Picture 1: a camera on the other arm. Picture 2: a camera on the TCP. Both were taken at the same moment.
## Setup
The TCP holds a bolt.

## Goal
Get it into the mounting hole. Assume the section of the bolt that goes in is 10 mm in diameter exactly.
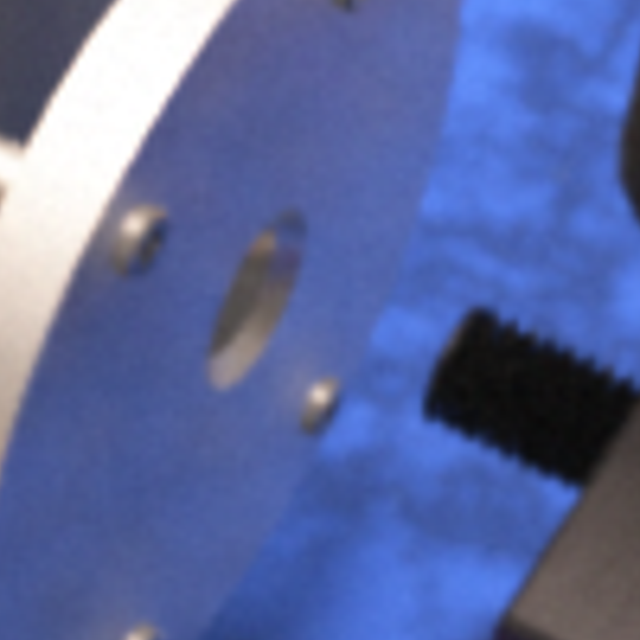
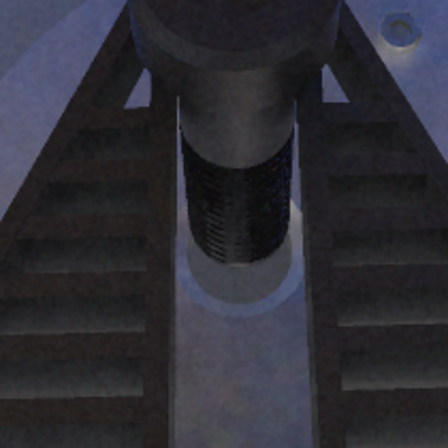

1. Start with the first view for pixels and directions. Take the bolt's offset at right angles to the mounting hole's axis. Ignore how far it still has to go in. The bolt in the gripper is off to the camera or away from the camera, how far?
To the camera, 2.7 mm.
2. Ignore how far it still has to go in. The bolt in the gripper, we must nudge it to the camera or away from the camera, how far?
Away from the camera, 2.7 mm.
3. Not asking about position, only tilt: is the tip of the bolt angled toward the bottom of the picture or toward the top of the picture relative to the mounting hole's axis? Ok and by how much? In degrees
1.2 degrees up
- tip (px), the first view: (450, 361)
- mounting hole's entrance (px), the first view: (257, 299)
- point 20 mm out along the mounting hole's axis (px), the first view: (487, 405)
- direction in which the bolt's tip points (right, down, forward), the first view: [-0.85, -0.45, 0.28]
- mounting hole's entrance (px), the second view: (239, 245)
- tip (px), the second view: (239, 220)
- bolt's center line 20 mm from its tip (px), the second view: (237, 131)
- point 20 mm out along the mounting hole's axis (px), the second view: (237, 175)
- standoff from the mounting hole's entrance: 1.66 cm
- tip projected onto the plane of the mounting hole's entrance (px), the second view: (240, 275)
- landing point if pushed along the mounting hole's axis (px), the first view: (257, 273)
